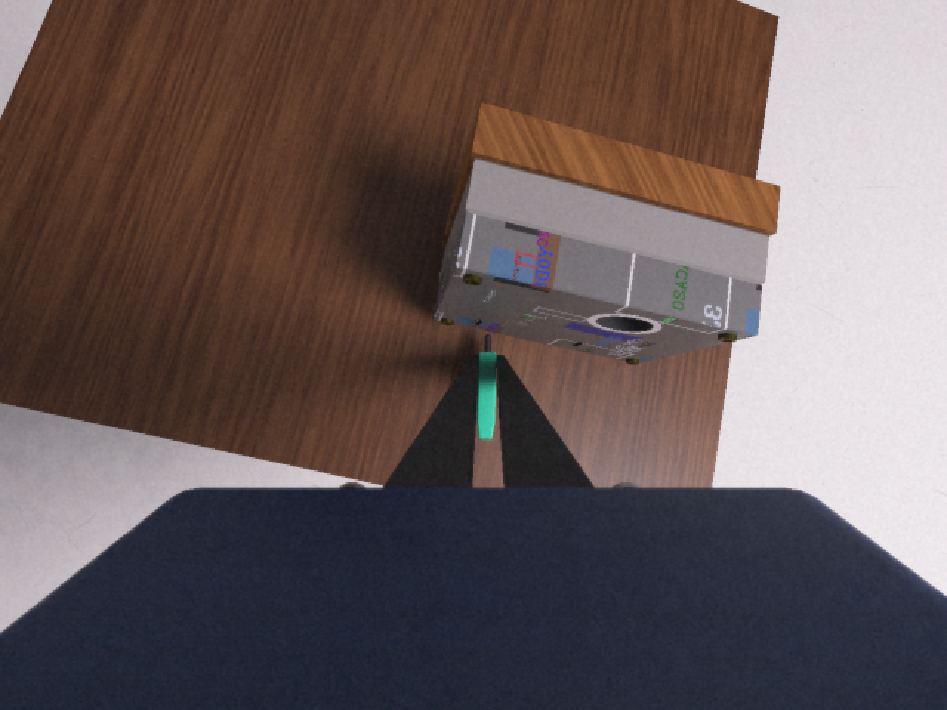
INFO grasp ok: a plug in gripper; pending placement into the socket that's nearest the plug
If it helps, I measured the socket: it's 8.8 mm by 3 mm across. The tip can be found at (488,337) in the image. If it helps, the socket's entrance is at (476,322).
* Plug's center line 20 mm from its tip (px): (486,388)
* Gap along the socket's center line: 4 mm
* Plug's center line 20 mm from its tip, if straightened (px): (478,388)
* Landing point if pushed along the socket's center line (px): (489,328)
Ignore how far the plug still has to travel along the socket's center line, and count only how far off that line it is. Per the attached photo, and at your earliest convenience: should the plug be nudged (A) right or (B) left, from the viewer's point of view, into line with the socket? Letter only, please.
B
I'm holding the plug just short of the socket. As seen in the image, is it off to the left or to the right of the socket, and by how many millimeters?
To the right, 5 mm
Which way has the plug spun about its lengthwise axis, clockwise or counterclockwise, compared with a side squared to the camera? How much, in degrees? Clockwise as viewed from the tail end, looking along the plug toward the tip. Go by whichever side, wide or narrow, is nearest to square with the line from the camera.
Can't tell exactly from this view: somewhere between 12 degrees clockwise and 20 degrees counterclockwise. A closer look or another angle would help.
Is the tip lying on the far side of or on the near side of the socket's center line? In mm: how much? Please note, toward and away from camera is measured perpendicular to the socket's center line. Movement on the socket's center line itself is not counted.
Can't tell exactly from this view: probably between 2 mm to the far side and 13 mm to the far side. A closer look or another angle would help.
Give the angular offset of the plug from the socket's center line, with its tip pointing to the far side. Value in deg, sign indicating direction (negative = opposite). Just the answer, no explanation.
5
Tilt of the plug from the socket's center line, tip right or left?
Left
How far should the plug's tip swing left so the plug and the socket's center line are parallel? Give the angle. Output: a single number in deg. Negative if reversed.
-8
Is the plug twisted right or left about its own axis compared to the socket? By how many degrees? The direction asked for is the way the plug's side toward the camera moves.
Can't tell exactly from this view: probably between 23 degrees left and 9 degrees right. A closer look or another angle would help.
